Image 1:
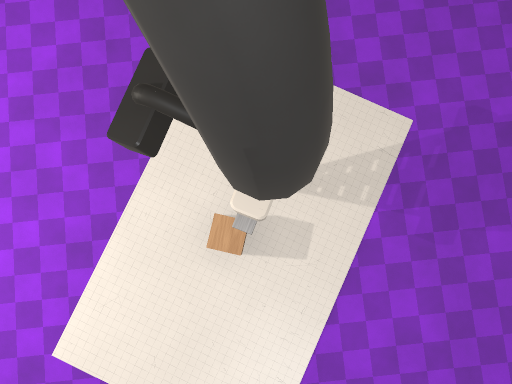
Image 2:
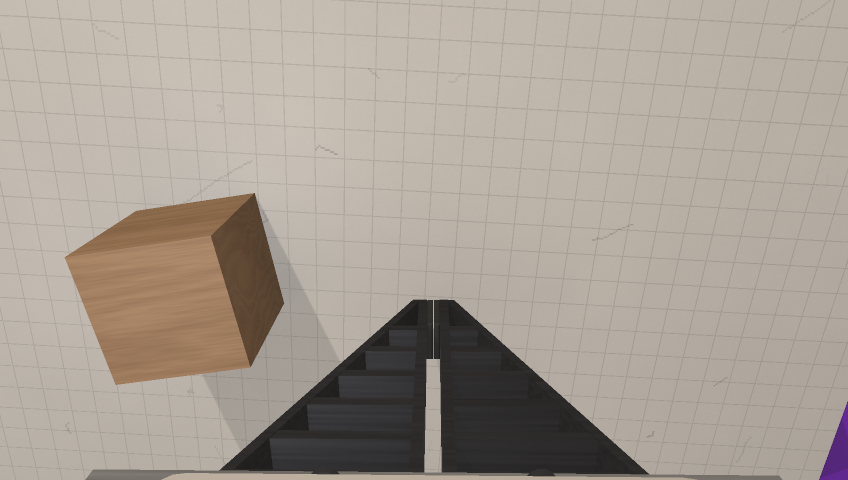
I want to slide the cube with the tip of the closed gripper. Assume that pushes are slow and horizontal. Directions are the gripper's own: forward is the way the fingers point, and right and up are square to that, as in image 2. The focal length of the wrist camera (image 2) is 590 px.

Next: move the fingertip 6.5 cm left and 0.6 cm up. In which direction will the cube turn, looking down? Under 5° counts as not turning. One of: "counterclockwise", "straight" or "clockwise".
clockwise

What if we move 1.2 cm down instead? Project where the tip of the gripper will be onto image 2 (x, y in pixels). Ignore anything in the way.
(433, 354)
